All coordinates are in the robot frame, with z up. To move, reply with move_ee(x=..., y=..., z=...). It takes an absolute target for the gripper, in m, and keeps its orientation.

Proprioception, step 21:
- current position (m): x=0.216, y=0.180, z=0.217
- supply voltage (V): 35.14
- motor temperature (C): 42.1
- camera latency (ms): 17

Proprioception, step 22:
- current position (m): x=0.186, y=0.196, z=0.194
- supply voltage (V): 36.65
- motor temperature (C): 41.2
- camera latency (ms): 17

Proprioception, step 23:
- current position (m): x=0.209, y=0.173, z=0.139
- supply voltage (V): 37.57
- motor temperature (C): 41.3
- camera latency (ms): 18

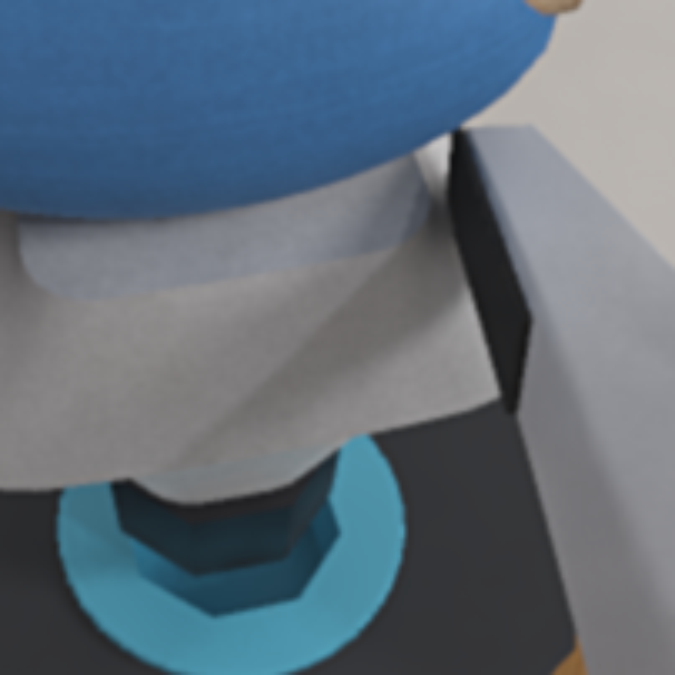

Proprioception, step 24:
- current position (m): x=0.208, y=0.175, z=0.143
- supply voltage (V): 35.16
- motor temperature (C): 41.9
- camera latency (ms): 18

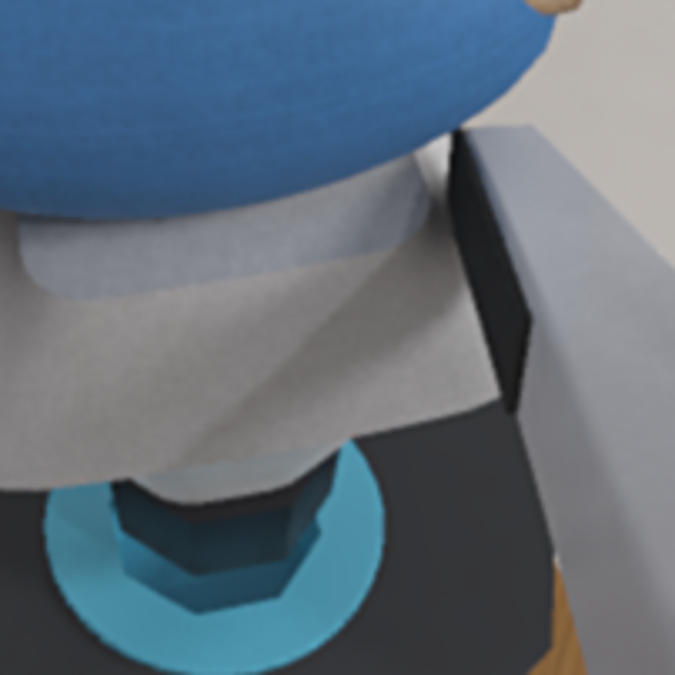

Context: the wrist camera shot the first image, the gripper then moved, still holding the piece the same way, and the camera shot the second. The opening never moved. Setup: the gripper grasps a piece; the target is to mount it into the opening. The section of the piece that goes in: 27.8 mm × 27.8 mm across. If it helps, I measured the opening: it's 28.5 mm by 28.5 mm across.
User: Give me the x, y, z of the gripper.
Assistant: x=0.208, y=0.175, z=0.143

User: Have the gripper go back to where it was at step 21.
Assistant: move_ee(x=0.216, y=0.180, z=0.217)
